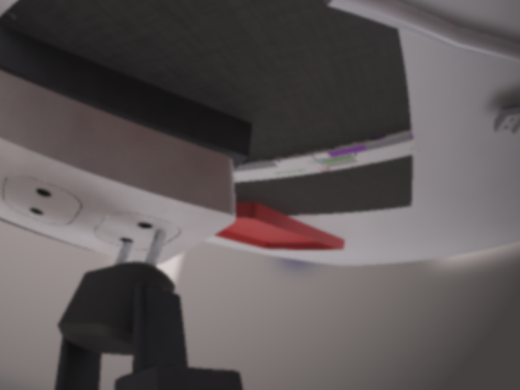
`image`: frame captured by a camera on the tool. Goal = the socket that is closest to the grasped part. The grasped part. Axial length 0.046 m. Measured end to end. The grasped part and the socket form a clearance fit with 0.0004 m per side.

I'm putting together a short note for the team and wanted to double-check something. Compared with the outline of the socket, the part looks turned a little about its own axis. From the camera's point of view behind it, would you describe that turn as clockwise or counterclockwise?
Clockwise

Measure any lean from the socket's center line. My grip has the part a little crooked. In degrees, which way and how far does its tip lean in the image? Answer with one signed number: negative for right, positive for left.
-11°

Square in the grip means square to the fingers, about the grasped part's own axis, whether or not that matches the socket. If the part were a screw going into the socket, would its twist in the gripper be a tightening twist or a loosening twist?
It would be a tightening twist of 10 degrees.

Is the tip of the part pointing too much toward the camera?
No

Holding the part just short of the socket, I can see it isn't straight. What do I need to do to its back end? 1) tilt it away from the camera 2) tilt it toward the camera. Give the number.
1

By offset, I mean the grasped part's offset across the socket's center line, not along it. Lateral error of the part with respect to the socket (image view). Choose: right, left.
Right

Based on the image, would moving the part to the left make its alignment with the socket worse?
No
